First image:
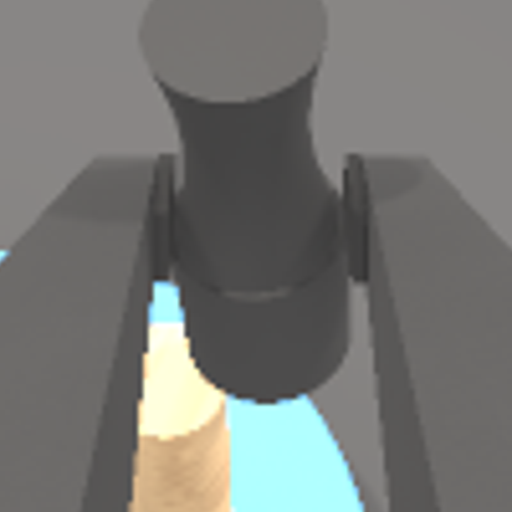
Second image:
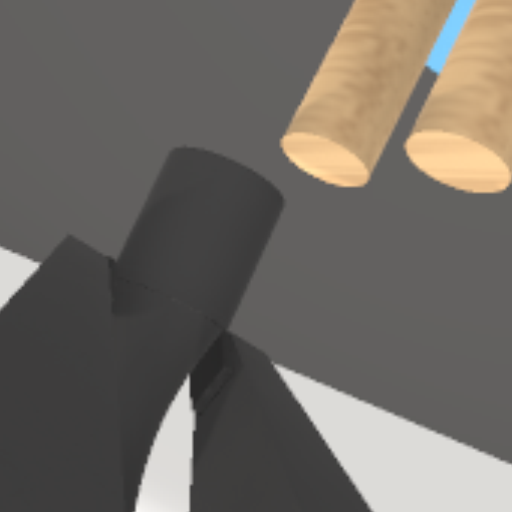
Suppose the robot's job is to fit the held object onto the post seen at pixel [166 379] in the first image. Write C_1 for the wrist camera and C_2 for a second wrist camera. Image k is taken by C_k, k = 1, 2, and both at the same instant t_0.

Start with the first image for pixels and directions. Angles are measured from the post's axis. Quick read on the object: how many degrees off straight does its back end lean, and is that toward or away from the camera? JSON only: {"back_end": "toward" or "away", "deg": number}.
{"back_end": "away", "deg": 4}
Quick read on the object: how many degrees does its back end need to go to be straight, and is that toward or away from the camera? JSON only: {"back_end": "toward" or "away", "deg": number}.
{"back_end": "toward", "deg": 4}
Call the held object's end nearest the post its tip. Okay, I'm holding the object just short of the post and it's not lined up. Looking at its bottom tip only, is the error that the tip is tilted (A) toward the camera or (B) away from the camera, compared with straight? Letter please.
A
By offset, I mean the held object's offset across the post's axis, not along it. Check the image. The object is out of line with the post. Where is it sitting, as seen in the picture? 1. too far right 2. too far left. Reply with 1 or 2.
1
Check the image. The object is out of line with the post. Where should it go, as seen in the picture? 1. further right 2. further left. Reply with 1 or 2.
2
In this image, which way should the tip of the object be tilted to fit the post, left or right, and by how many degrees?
Left, 4 degrees
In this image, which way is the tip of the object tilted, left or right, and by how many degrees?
Right, 4 degrees
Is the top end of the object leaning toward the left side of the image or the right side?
Left side
